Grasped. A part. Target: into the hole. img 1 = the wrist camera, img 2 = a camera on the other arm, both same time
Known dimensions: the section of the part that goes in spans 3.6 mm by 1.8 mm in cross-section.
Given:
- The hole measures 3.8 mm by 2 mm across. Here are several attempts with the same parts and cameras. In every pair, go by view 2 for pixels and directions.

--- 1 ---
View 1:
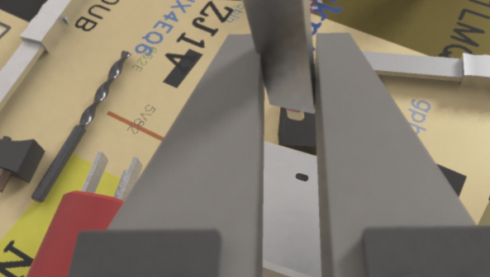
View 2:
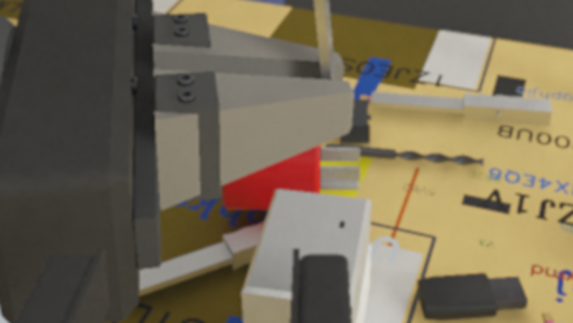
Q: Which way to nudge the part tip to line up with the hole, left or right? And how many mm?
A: 2.9 mm right
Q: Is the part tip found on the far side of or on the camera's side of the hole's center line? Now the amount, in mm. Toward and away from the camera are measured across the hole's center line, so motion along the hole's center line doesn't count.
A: 0.2 mm to the far side
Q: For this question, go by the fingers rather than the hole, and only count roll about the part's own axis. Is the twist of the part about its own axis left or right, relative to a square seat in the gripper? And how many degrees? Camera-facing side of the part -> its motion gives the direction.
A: 16° left
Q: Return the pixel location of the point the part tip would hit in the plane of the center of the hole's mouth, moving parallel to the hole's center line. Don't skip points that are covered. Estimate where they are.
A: [333, 224]

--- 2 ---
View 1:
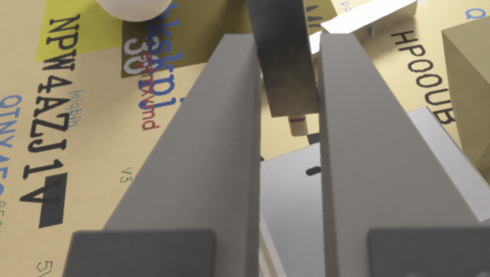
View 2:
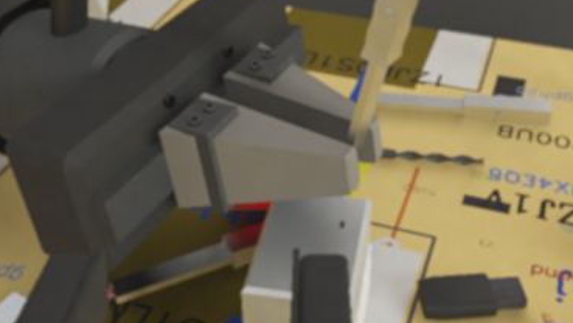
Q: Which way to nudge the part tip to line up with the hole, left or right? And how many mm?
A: 0.1 mm left
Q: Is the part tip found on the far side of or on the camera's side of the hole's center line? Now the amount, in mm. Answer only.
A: 2.7 mm to the far side
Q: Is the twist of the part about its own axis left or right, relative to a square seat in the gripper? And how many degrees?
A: 3° left
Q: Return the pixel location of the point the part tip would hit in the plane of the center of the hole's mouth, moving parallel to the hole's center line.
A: [342, 219]

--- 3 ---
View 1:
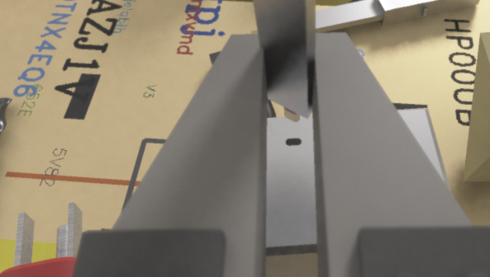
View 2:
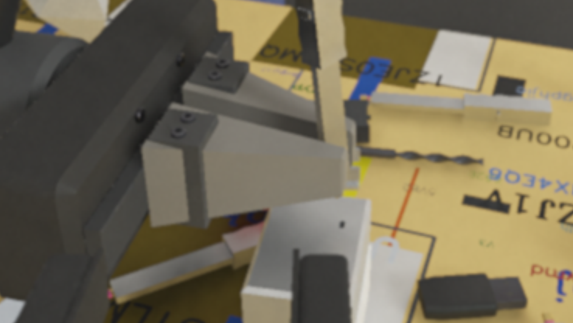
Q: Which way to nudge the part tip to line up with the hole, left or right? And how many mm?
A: 1.1 mm right
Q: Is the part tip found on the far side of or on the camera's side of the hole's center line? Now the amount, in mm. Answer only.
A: 0.5 mm to the far side
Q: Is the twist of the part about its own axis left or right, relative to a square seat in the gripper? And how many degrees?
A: 31° left
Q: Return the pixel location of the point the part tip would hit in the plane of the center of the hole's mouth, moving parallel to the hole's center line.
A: [338, 223]

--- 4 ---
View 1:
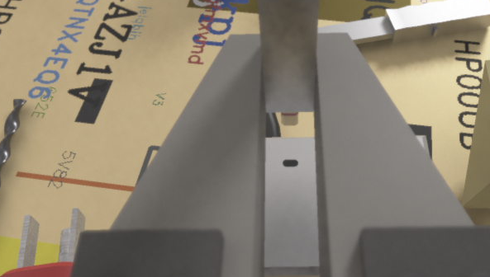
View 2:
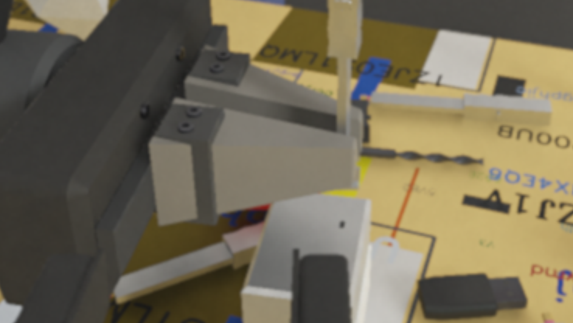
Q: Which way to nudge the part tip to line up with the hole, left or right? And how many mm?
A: 0.0 mm
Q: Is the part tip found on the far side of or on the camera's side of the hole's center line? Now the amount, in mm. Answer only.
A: 0.0 mm
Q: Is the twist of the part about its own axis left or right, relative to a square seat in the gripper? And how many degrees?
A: 0°
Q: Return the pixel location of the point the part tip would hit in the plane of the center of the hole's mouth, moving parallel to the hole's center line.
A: [341, 224]

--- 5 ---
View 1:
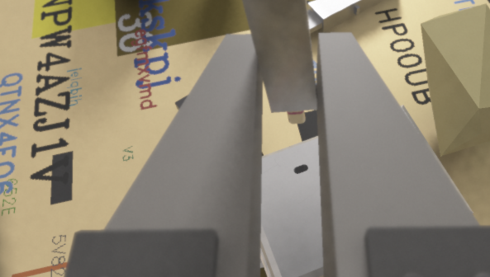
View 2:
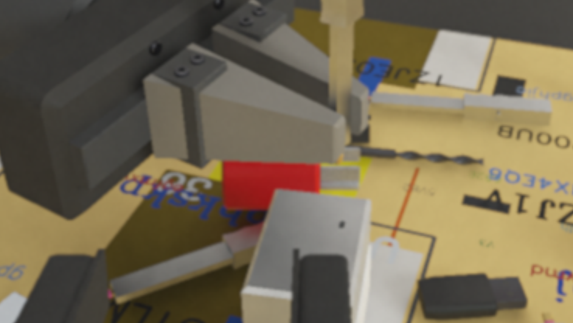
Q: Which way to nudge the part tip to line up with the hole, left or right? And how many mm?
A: 1.4 mm right
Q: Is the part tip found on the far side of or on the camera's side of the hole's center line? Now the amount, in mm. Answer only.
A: 1.0 mm to the far side
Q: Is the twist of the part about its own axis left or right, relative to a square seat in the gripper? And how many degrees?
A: 0°
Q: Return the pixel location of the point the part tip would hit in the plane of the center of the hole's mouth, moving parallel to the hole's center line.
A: [337, 222]

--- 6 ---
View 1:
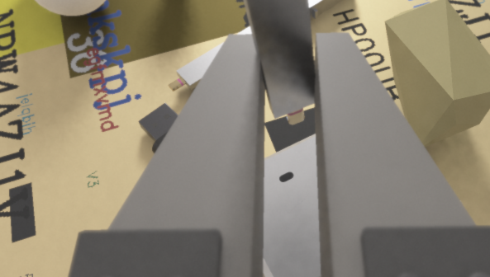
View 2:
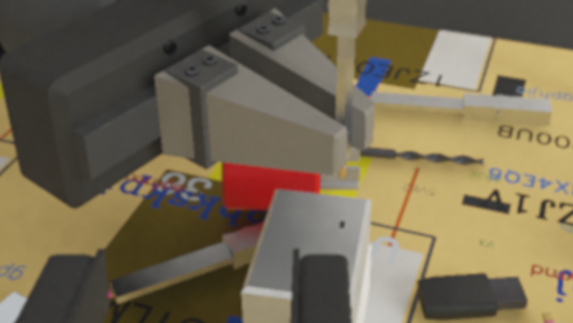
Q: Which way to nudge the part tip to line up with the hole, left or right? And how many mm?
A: 0.2 mm right
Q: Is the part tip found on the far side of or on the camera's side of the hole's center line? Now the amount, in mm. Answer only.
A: 2.8 mm to the camera's side
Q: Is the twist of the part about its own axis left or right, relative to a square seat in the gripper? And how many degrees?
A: 21° right
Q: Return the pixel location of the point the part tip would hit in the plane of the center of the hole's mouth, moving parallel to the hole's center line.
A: [341, 230]
